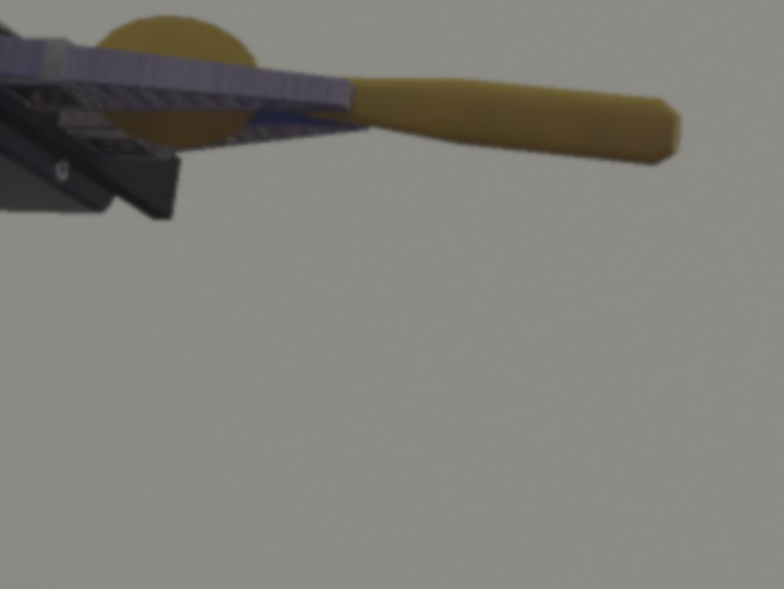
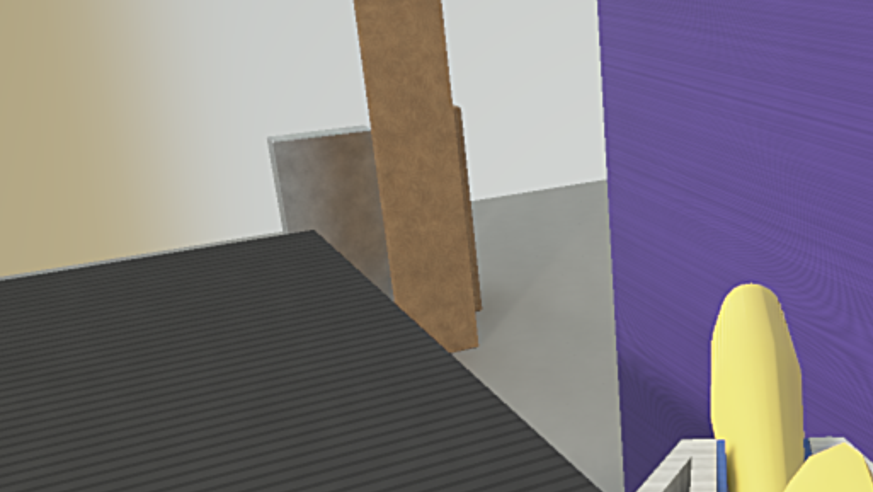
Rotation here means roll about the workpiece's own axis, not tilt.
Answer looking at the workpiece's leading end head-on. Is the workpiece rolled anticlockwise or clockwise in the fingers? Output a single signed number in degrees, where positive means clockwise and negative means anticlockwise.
-18.5
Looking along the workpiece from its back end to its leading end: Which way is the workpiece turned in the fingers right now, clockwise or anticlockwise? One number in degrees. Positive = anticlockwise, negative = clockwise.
-18.5
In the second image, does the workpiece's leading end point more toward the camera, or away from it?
Away
